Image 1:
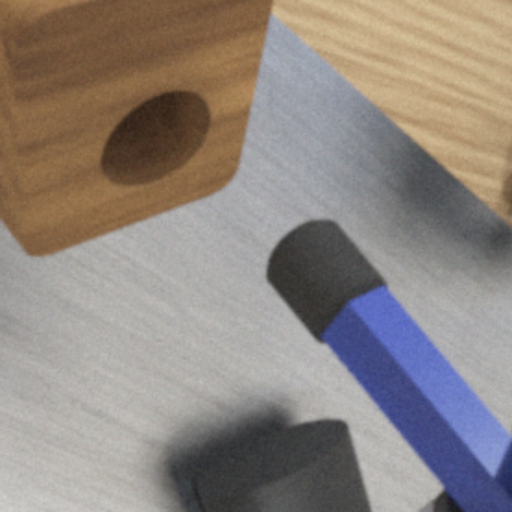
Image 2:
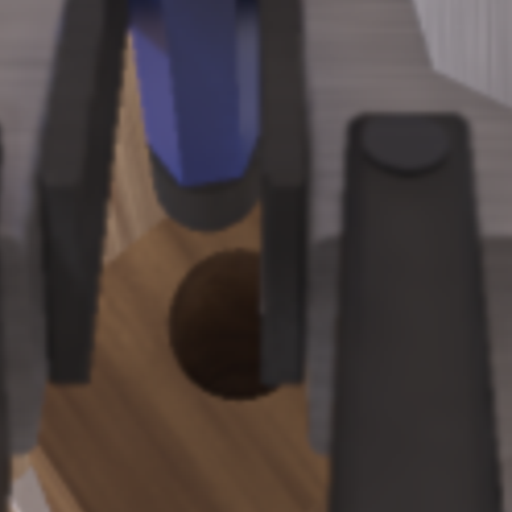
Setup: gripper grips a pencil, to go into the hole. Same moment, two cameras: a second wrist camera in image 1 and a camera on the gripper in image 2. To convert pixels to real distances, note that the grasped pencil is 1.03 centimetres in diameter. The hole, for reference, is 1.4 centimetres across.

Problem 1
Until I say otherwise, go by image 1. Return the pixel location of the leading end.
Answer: (297, 246)
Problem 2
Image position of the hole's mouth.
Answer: (157, 141)
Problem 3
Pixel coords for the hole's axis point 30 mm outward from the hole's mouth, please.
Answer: (319, 343)
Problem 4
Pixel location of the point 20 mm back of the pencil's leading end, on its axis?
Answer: (406, 377)
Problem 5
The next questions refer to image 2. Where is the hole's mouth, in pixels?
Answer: (239, 322)
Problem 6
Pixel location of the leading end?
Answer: (208, 179)
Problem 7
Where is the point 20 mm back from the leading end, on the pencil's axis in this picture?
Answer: (201, 86)
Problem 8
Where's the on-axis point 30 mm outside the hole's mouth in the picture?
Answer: (237, 207)
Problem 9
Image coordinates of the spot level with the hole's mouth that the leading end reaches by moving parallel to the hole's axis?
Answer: (212, 245)
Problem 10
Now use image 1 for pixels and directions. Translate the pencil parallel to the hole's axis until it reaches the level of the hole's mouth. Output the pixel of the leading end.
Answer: (210, 138)
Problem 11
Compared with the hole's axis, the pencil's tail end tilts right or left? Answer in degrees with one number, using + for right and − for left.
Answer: 1
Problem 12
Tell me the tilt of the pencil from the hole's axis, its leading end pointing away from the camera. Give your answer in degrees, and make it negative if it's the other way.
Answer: 0
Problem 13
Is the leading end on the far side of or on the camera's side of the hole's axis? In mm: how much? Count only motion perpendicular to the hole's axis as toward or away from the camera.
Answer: 6 mm to the far side
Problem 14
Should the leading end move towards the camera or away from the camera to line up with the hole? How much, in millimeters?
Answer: 6 mm towards
